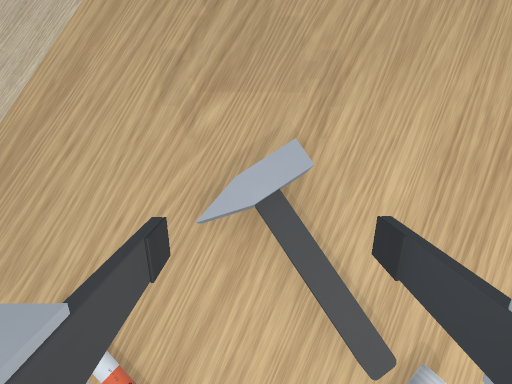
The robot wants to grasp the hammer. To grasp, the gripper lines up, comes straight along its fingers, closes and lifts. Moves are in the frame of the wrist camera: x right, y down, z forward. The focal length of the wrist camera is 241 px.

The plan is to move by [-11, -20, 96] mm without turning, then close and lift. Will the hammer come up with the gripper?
No
